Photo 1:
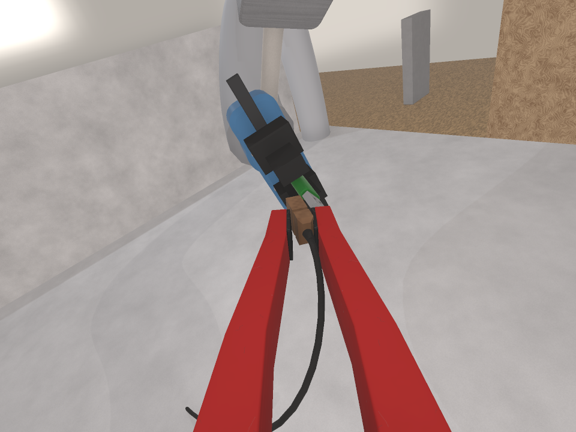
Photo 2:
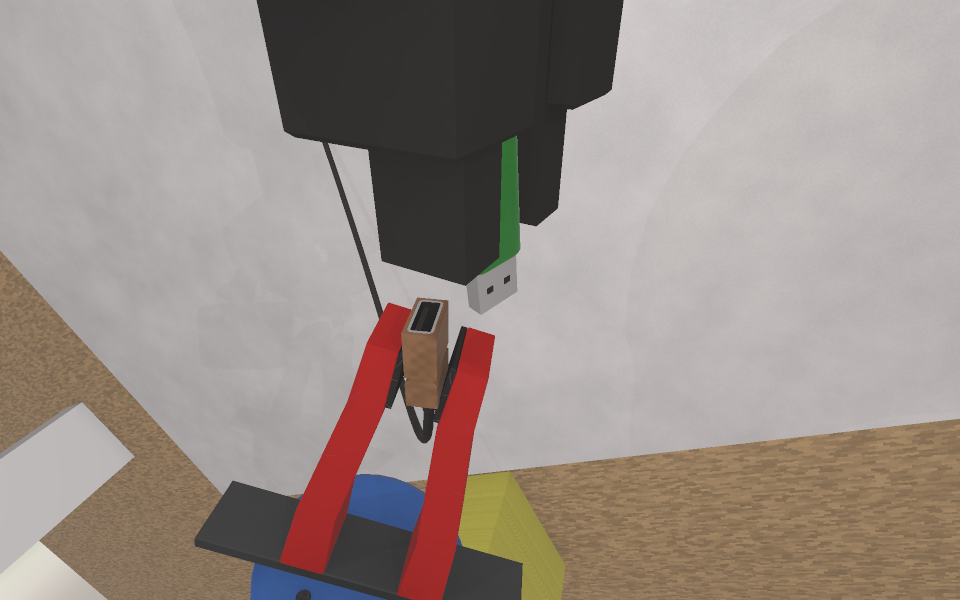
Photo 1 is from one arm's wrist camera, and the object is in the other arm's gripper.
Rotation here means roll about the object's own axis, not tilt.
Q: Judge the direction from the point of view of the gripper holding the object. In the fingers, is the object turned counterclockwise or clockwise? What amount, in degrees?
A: clockwise, 19 degrees

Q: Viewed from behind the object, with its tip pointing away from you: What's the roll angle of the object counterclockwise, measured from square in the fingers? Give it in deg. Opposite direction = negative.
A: -19

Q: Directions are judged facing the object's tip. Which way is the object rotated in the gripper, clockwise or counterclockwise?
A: counterclockwise
